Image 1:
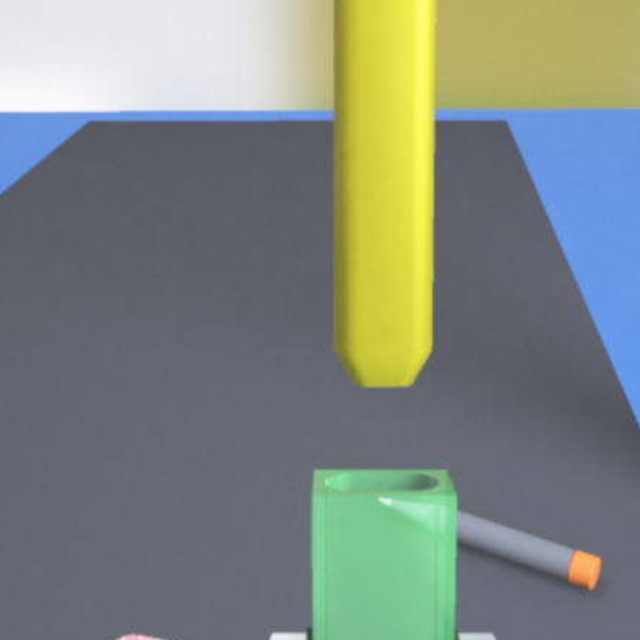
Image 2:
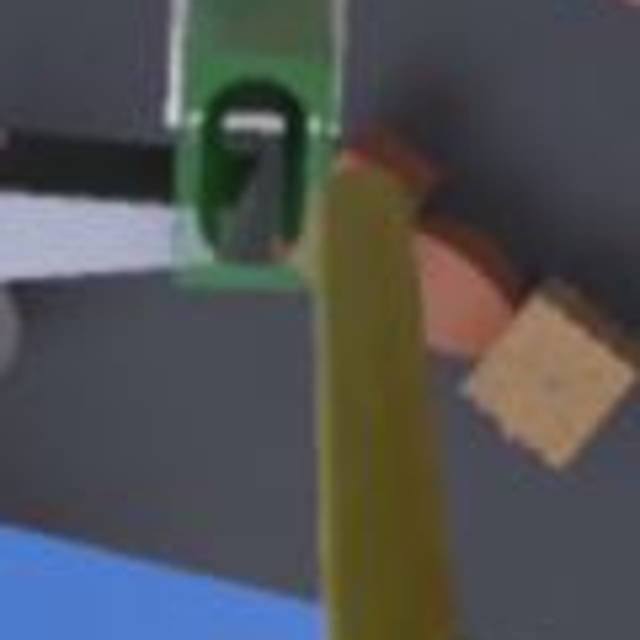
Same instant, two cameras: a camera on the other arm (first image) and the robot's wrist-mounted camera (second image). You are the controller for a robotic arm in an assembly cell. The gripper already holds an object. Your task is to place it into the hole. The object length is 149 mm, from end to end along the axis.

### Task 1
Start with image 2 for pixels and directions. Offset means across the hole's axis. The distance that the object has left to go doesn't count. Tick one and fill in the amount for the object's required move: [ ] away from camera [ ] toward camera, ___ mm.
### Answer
Toward camera, 0.7 mm
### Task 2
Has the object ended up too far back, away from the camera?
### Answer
Yes
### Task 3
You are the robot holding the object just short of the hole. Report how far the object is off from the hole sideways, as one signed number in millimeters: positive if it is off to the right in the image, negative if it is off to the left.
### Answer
+6.6 mm
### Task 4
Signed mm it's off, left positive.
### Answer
-6.6 mm
